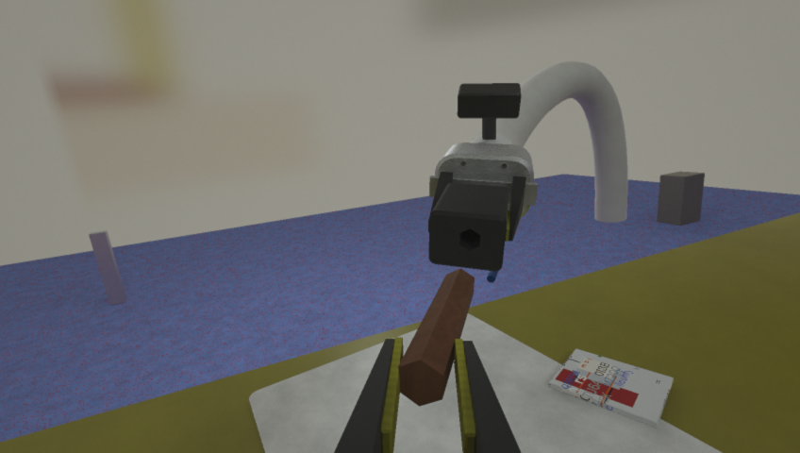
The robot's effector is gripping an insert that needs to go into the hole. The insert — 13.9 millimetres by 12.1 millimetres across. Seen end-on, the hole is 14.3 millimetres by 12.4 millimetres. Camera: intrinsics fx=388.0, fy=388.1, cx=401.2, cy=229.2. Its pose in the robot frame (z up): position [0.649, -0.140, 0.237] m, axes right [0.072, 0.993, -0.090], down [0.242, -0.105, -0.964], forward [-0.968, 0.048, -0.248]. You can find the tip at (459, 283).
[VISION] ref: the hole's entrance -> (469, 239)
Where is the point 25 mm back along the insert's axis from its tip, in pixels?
(450, 308)
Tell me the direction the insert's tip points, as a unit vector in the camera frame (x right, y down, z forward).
[0.29, -0.23, 0.93]
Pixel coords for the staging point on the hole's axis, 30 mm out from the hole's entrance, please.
(463, 262)
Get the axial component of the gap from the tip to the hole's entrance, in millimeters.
67.7
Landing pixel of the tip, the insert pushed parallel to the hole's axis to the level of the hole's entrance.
(475, 225)
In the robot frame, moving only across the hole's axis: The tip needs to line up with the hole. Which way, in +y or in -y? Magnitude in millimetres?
3.2 mm -y
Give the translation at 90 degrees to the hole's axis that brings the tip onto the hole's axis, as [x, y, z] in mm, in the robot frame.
[-2.4, -3.2, -9.0]
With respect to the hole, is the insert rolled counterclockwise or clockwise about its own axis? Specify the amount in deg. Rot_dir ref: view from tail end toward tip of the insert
2 degrees counterclockwise
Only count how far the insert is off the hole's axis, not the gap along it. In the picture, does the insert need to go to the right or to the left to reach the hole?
It needs to go to the left.
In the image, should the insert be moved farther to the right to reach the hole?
No
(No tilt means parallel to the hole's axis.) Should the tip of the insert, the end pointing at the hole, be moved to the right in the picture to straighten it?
No
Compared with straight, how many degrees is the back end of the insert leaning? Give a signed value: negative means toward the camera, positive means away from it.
-8°
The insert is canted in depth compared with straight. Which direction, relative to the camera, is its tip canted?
Away from the camera
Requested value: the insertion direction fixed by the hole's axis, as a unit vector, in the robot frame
[-0.93, 0.34, 0.12]
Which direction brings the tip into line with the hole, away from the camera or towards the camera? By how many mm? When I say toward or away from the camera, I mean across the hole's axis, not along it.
9.8 mm away
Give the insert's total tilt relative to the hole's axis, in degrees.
9
